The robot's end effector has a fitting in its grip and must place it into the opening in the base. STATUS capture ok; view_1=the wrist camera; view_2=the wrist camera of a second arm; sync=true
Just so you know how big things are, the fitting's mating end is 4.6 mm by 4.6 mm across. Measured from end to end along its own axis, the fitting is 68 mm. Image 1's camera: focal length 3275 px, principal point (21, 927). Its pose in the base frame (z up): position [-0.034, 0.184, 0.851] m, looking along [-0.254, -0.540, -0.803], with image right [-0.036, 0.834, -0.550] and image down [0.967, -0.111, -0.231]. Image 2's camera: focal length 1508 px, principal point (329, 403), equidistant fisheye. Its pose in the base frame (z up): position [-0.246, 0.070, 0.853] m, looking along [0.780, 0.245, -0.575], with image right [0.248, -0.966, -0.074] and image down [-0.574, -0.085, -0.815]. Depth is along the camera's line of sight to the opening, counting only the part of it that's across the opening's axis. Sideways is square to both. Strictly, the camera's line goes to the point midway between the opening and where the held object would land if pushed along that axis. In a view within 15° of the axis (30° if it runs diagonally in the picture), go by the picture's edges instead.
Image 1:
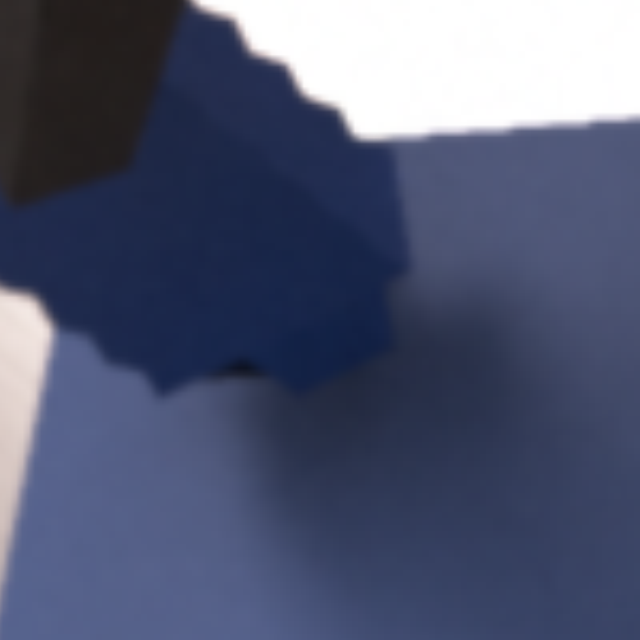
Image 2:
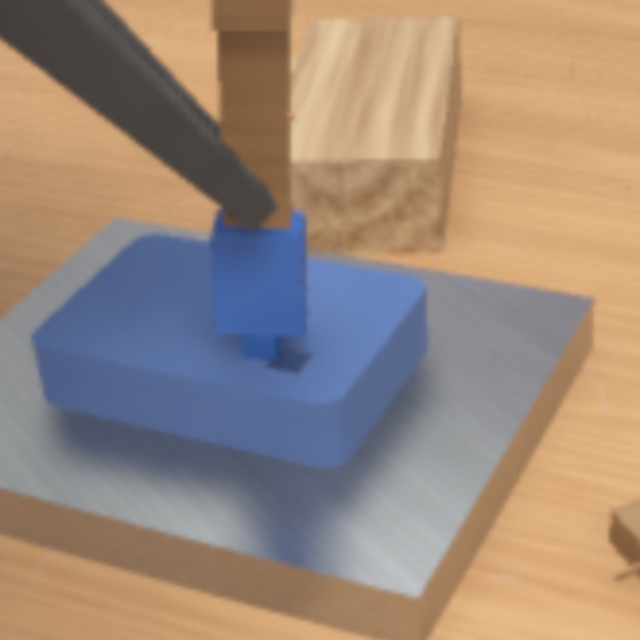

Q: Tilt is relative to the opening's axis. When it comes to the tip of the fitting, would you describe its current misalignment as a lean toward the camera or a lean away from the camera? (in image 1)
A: Toward
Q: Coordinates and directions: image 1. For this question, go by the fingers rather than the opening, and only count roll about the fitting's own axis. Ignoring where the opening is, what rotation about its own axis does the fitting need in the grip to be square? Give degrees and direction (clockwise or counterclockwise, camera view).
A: 18.2° counterclockwise
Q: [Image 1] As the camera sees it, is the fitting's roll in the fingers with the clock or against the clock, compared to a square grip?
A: with the clock
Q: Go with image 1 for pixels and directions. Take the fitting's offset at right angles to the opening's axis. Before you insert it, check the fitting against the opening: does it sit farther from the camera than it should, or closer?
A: Closer
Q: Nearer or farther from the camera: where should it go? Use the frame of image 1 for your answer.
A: farther
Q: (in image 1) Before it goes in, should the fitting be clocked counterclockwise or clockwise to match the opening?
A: clockwise
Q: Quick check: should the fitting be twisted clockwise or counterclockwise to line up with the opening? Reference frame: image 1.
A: clockwise
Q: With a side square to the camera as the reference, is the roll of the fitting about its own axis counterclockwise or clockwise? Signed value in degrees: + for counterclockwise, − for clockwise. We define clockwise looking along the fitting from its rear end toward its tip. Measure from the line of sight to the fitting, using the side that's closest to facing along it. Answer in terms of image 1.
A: -35.3
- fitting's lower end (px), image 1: (341, 324)
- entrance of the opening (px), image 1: (258, 320)
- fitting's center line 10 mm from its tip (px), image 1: (191, 213)
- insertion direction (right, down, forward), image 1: [0.55, 0.23, 0.80]
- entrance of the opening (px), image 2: (289, 360)
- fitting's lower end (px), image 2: (261, 349)
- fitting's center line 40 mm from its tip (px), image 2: (254, 77)
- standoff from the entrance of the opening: 1 mm
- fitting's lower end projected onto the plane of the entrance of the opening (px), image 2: (262, 352)
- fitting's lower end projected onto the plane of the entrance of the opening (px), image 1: (347, 329)
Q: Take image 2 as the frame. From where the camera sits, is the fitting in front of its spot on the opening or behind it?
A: behind
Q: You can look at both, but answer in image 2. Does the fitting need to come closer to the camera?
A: Yes.
